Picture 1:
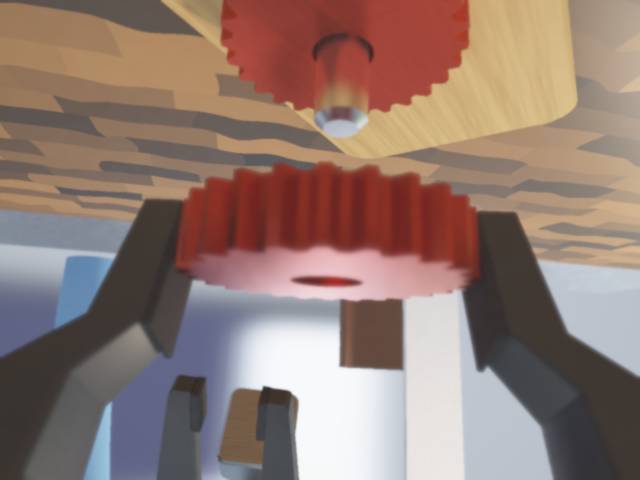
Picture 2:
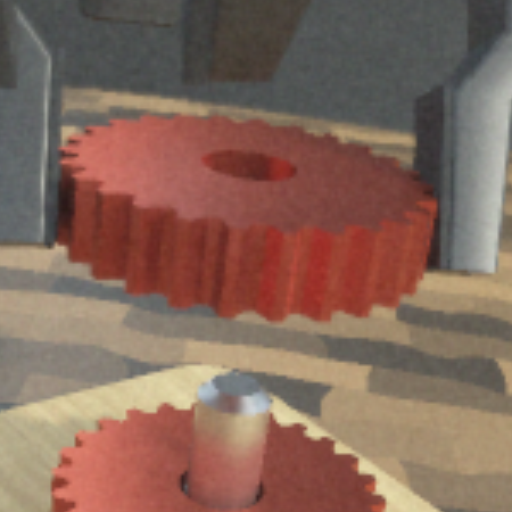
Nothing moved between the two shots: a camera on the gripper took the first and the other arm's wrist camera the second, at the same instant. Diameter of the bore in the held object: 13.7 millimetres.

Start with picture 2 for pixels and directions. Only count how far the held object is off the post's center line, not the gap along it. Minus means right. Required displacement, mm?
-2.4 mm
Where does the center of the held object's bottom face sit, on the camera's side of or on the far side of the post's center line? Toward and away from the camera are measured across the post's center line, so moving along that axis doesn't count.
far side
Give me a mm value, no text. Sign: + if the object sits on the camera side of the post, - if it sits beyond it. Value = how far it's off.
-3.1
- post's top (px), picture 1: [340, 129]
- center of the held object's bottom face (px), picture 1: [328, 220]
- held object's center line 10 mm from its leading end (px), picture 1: [326, 271]
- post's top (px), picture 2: [236, 384]
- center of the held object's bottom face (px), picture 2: [239, 243]
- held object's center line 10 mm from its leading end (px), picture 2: [247, 177]
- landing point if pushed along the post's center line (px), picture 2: [222, 372]
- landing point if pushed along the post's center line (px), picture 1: [332, 120]
